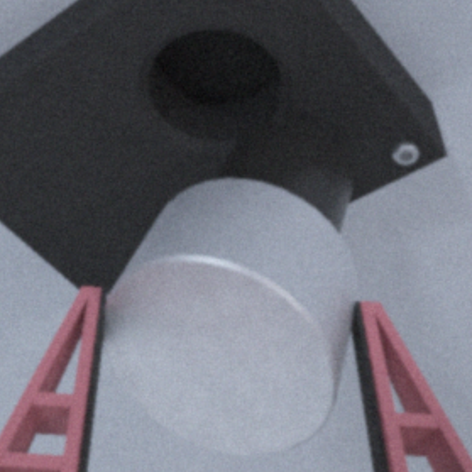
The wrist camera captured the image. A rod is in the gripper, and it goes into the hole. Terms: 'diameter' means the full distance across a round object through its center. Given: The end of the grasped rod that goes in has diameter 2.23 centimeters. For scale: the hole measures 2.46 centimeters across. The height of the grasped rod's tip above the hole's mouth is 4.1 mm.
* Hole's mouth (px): (214, 93)
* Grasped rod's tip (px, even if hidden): (291, 170)
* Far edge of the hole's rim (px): (214, 146)
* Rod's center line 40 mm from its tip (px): (232, 313)
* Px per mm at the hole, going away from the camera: 4.6
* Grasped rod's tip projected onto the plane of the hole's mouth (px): (290, 156)
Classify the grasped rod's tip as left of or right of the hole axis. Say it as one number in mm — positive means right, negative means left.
14.1
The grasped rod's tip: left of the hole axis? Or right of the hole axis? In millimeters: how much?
Right, 14.1 mm
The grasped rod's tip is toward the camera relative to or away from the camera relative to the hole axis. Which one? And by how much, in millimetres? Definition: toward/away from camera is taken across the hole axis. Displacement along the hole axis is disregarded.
Away, 13.7 mm
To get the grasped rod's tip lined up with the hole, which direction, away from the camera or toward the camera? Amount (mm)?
Toward, 13.7 mm
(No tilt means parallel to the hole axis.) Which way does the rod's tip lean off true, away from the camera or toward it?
Away
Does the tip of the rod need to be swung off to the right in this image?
No.
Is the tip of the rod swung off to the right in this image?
Yes.
